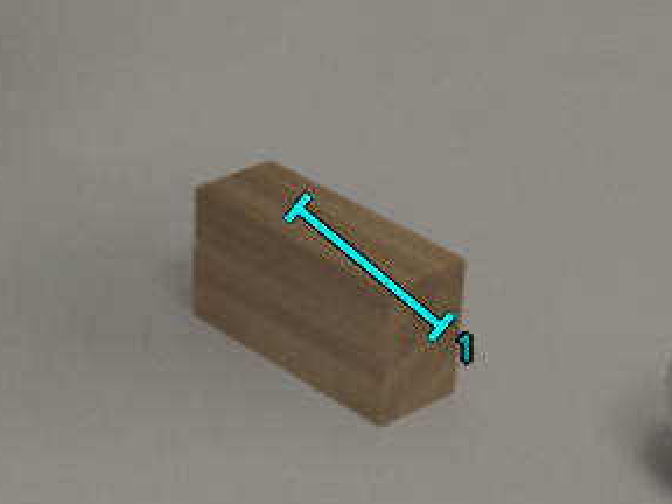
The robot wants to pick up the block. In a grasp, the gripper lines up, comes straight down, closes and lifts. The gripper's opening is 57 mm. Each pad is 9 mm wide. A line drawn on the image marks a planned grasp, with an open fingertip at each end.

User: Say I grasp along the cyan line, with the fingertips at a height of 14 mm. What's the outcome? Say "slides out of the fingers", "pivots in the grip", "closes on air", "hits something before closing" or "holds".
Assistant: hits something before closing
